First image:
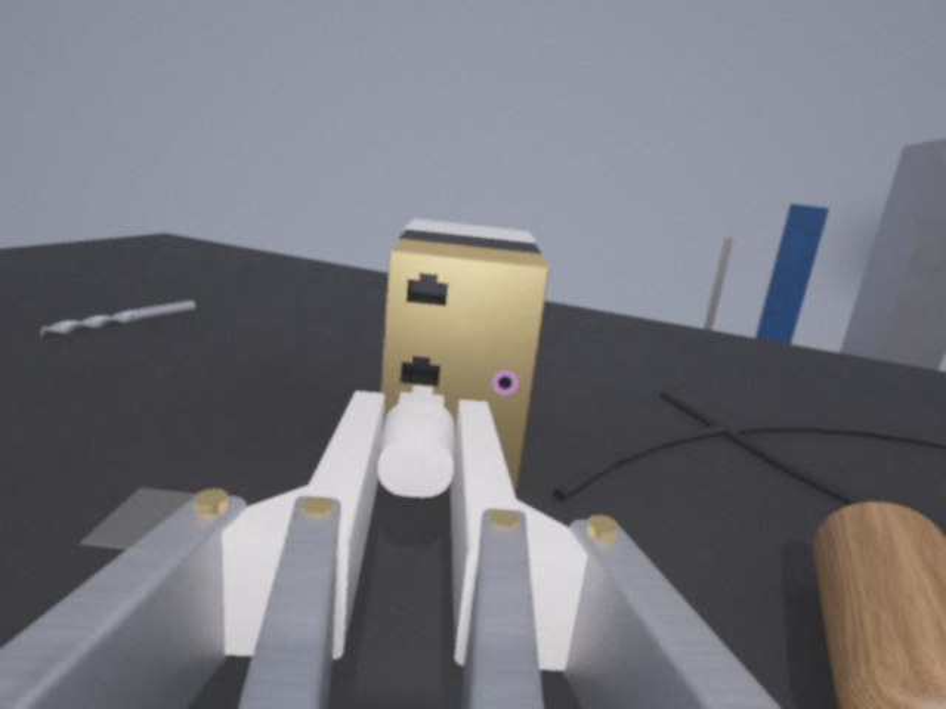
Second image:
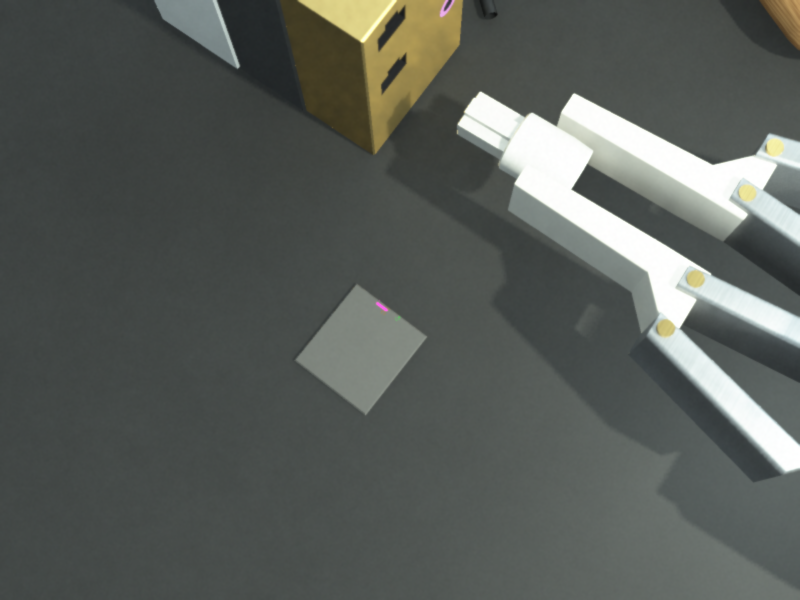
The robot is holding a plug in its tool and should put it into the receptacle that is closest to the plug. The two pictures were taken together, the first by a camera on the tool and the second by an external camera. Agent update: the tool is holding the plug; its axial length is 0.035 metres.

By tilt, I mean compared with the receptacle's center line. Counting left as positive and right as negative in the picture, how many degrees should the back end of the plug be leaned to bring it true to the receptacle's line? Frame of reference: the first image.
3°

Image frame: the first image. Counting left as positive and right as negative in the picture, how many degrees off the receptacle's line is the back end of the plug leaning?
-3°

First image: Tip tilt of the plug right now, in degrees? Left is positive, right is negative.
+3°

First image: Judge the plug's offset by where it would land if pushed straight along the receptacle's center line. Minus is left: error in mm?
2 mm

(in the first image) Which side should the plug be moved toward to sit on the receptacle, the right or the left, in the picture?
left

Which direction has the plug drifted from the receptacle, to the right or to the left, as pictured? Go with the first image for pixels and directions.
It has drifted to the right.
